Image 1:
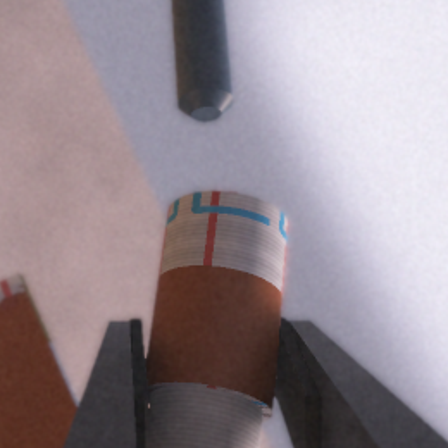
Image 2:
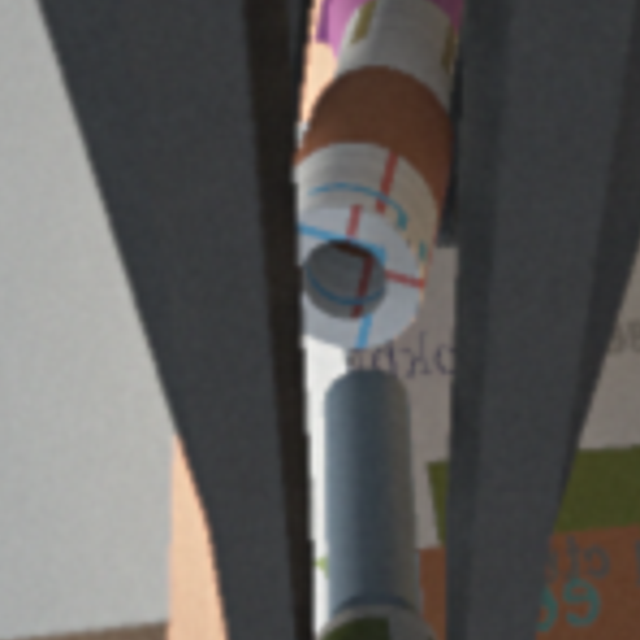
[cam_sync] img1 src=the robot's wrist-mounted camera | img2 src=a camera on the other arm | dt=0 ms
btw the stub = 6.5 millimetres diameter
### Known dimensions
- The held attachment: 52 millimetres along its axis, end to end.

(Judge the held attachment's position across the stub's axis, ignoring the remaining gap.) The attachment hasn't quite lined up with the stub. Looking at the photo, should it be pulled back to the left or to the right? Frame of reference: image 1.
It should be pulled back to the left.
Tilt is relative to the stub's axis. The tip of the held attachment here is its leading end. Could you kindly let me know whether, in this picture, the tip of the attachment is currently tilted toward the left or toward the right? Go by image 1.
The tip is tilted toward the right.
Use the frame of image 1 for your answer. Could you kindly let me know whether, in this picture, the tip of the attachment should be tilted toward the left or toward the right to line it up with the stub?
The tip should be tilted toward the left.
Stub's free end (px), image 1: (206, 114)
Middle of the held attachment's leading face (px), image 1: (227, 216)
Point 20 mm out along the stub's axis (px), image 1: (218, 277)
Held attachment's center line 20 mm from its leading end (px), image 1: (207, 396)
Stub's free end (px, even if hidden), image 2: (365, 390)
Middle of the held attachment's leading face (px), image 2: (344, 280)
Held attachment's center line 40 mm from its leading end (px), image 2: (408, 29)
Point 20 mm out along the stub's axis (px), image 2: (359, 228)
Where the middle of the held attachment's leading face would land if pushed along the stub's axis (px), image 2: (347, 387)
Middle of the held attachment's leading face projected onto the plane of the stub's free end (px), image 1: (219, 114)
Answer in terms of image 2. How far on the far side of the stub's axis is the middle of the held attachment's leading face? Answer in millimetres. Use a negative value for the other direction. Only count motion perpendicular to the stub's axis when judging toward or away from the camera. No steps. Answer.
0
